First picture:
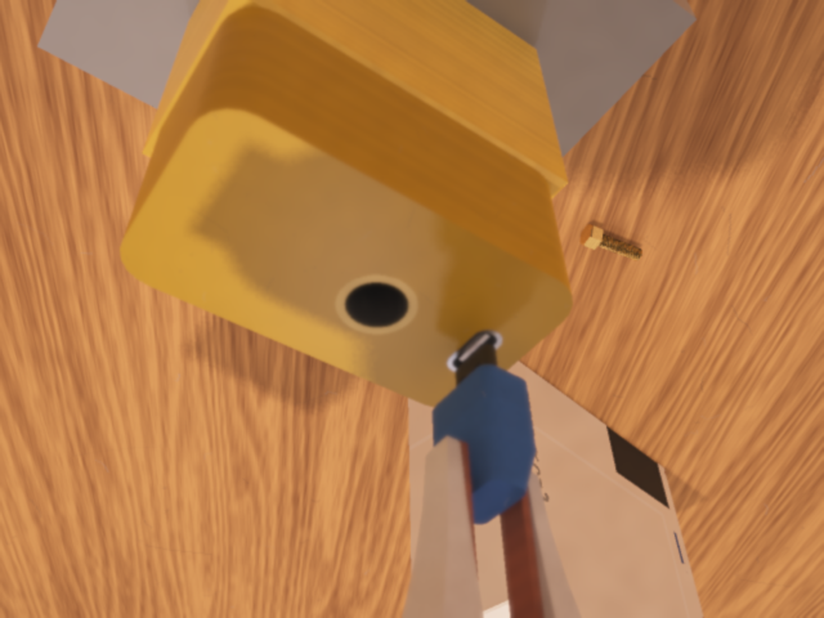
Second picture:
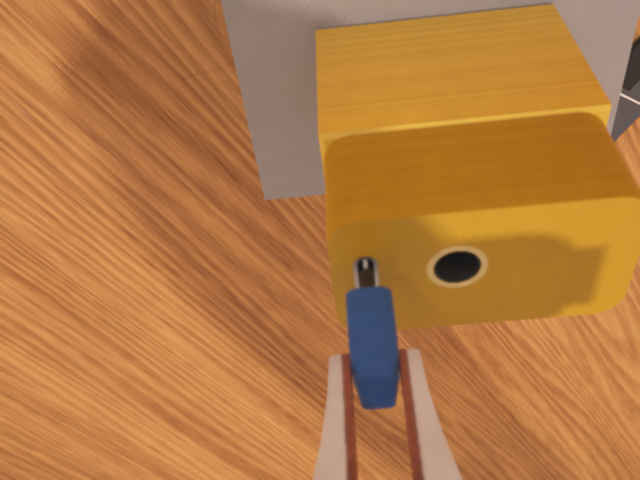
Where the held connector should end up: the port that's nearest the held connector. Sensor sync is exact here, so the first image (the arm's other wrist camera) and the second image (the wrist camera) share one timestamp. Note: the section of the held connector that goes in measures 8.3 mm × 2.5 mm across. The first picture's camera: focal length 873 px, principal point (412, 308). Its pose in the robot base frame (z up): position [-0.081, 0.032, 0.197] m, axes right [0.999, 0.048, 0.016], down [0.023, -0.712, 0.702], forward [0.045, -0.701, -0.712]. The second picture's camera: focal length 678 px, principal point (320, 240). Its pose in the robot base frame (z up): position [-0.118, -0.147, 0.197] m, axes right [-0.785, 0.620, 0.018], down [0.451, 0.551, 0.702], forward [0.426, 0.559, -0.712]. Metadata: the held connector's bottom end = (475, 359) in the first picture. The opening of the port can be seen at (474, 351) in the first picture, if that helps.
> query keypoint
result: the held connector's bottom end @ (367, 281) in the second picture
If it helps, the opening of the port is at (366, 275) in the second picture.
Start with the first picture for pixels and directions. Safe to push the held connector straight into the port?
Yes. It's lined up and straight, so push it straight in.
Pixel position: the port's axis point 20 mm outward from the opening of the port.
(484, 462)
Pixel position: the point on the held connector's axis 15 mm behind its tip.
(482, 441)
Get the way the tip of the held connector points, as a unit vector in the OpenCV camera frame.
[-0.02, -0.70, 0.71]
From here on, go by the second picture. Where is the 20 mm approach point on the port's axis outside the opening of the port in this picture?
(374, 360)
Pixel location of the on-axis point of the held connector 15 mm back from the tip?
(373, 345)
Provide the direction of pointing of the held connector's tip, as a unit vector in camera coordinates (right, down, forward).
[-0.02, -0.70, 0.71]
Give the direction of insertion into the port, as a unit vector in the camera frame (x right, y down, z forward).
[-0.02, -0.70, 0.71]
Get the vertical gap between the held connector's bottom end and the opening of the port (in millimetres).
1.7
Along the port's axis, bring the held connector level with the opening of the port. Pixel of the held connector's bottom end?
(366, 275)
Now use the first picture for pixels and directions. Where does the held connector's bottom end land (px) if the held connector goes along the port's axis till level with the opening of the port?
(474, 351)
